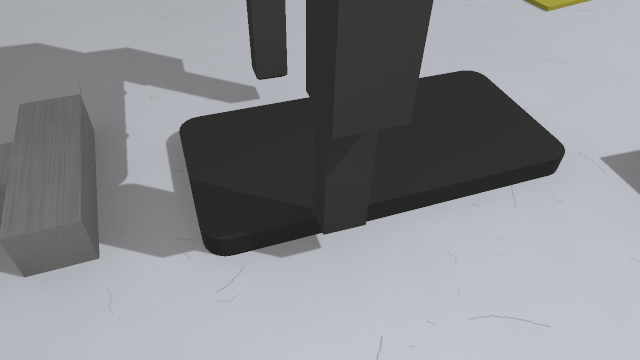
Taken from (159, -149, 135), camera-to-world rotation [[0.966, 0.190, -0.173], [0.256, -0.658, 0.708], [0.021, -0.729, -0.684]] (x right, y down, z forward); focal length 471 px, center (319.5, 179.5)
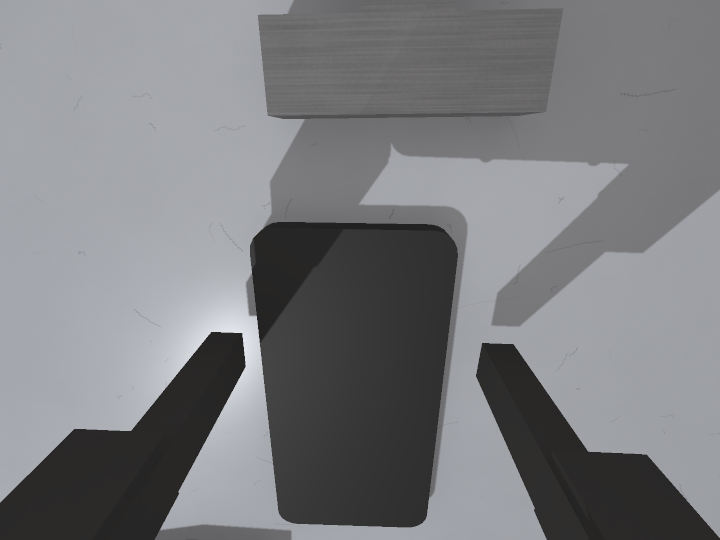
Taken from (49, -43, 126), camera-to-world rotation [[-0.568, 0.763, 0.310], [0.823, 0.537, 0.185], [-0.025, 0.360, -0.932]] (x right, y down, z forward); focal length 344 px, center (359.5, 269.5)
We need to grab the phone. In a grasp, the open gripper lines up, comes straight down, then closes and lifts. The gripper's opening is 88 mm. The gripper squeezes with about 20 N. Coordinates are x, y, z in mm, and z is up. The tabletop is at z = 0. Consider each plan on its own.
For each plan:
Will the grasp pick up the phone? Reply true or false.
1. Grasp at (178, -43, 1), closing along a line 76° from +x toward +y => false
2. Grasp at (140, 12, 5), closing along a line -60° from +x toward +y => true
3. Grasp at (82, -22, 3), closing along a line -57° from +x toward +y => true
